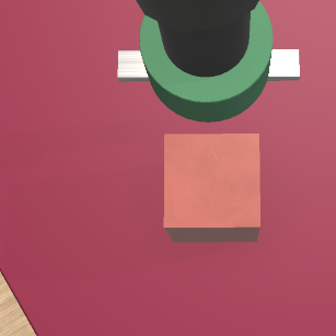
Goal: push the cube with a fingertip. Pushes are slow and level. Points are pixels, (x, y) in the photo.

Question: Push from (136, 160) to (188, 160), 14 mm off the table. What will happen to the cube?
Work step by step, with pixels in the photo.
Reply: In the photo, it goes mostly right.
The center of mass is at (213, 191). Projected to the push's height, it's at (214, 197).
The push's line passes above the center of mass.
Pushing right, above the center of mass, turns it clockwise.
Answer: It slides, and turns clockwise by about 20° (seen from above).
